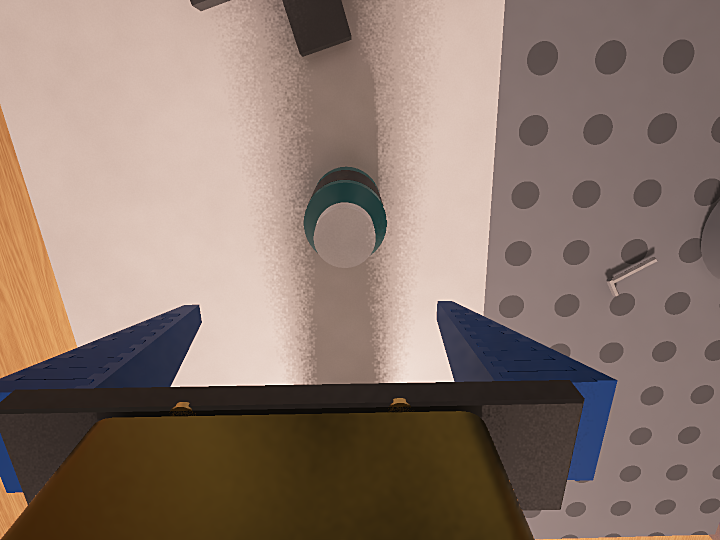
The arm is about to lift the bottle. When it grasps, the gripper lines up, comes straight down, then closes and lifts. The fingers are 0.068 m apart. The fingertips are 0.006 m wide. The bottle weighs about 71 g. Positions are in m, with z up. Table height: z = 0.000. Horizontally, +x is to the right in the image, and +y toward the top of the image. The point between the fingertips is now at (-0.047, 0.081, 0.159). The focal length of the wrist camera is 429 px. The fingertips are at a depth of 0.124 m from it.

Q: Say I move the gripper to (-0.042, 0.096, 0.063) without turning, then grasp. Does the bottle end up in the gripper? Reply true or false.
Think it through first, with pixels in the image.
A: Open fingertips: (270, 195) and (410, 193)
Their height above the table: 0.063 m
Way in: clear.
The fingers overlap it by 0.021 m from their tips.
They meet a corner or a slope.
That's too steep for friction to hold.
Answer: false

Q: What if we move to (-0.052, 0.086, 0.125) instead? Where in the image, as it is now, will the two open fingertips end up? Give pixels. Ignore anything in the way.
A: (215, 256) and (405, 254)

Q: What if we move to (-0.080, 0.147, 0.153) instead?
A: (38, 61) and (316, 59)

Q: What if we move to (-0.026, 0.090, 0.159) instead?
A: (272, 282) and (513, 279)

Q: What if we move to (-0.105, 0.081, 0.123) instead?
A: (72, 270) and (260, 267)
